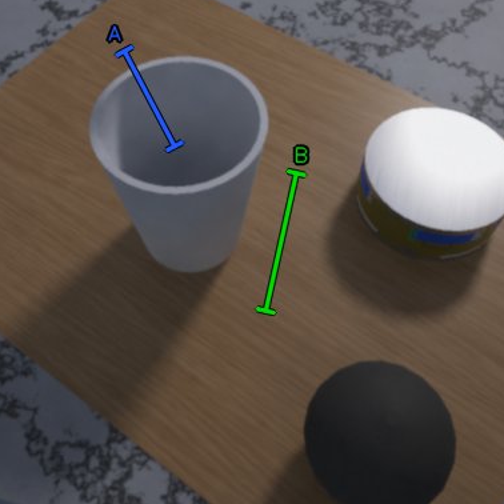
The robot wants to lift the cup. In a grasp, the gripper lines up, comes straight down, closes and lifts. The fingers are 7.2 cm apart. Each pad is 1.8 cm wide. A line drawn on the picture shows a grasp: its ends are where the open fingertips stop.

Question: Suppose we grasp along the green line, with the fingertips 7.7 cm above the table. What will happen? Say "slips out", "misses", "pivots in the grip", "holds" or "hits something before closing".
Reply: misses
